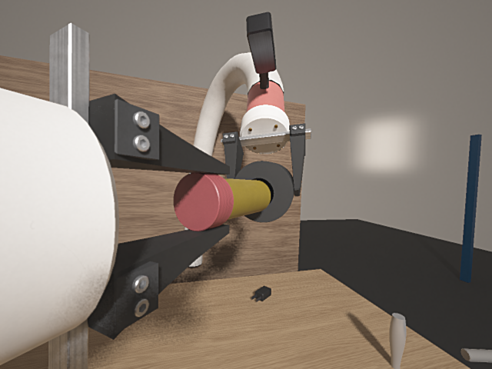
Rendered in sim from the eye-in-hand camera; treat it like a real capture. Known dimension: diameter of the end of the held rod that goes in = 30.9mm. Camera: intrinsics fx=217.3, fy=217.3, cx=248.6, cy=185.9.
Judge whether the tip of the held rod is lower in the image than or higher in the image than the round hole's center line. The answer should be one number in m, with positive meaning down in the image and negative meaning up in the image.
0.0009

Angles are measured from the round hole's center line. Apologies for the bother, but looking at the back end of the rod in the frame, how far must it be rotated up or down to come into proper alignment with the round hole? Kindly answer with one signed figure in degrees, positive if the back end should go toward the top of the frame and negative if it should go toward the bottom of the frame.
-4°

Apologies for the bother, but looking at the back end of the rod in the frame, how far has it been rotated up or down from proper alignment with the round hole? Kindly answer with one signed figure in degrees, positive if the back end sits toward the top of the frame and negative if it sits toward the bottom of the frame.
+4°

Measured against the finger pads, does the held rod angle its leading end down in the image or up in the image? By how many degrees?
0 deg

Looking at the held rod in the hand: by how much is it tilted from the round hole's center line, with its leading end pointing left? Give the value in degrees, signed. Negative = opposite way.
-12
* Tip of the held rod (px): (255, 196)
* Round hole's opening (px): (258, 193)
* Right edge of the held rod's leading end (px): (270, 196)
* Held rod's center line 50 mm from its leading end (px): (229, 198)
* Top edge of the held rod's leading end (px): (256, 180)
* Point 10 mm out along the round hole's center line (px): (256, 194)
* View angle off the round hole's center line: 13 deg

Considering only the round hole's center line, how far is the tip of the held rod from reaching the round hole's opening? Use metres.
Unclear when looking along the axis: about 0.0110 to 0.0350 m. A side view would settle it.
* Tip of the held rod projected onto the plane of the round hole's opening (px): (259, 193)
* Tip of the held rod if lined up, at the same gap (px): (254, 195)
